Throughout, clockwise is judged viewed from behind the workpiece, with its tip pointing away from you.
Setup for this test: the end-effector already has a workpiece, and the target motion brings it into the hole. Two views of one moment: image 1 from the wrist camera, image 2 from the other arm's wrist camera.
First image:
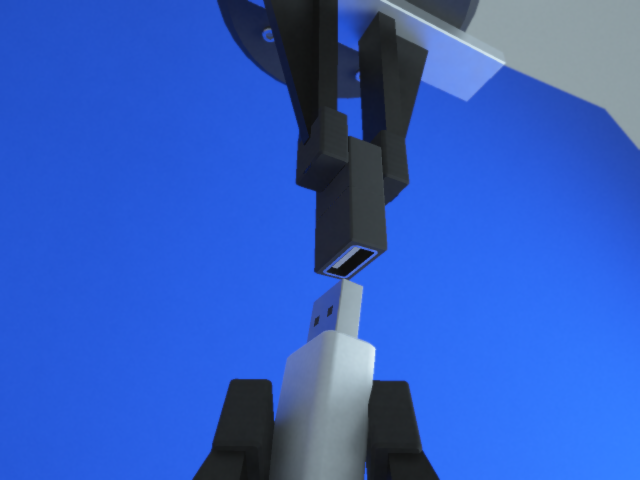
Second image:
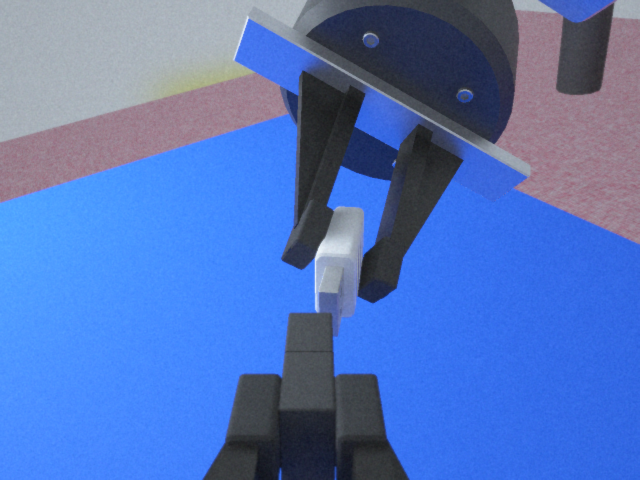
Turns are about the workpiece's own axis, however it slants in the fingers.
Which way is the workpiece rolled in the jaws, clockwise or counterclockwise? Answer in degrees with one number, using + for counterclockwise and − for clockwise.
-29

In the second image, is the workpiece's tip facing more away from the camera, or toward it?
toward

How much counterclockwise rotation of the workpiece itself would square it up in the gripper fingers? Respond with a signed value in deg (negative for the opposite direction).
29
